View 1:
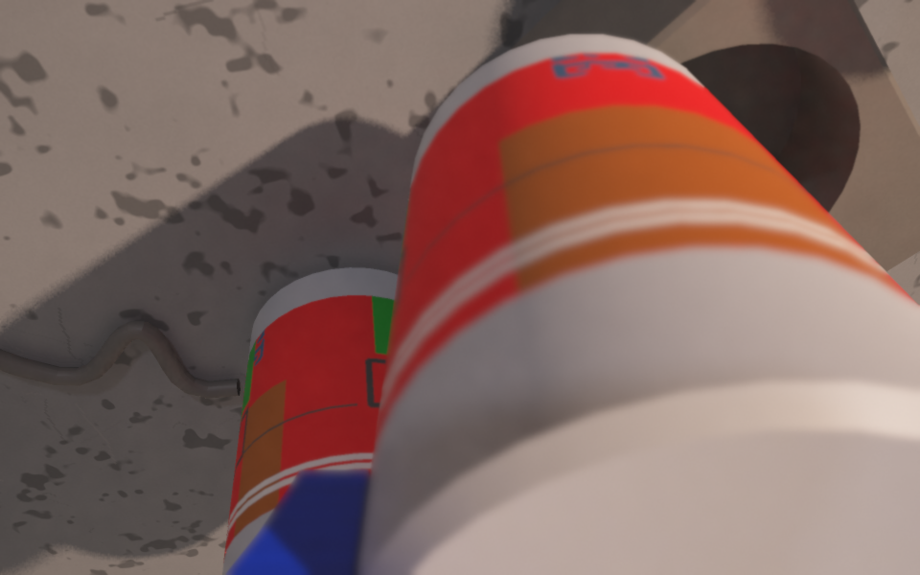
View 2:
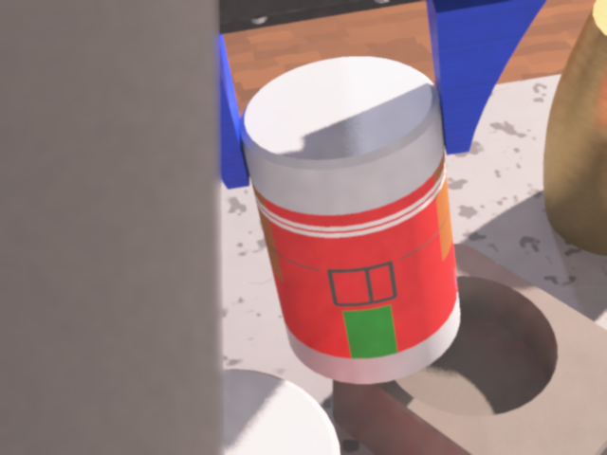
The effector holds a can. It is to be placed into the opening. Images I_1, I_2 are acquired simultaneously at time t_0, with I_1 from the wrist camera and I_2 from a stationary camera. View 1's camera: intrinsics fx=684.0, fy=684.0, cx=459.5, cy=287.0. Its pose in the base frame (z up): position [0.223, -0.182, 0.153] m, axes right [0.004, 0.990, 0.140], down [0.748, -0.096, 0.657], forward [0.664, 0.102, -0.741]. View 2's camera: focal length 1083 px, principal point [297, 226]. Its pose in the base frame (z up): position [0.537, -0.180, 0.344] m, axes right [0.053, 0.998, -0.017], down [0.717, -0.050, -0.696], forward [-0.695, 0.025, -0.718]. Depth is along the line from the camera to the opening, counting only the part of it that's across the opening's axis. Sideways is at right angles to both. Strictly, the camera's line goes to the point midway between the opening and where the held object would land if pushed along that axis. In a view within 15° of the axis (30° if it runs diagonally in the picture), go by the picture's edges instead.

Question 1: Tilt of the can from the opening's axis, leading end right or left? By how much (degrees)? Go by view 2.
9° right
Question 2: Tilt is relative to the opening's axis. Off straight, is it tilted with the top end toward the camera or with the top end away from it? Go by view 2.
Top away
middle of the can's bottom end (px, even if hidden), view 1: [568, 194]
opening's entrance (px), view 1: [711, 189]
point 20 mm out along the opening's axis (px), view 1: [755, 247]
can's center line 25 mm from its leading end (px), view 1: [588, 260]
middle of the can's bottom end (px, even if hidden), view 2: [373, 324]
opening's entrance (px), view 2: [468, 342]
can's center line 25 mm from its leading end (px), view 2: [364, 270]
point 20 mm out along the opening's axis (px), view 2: [473, 305]
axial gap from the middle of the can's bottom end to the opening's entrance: 6 mm
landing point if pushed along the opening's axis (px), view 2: [372, 334]
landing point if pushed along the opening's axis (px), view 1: [560, 178]
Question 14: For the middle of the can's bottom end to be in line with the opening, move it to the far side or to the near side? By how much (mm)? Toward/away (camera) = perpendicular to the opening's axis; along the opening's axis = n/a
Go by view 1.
24 mm to the far side
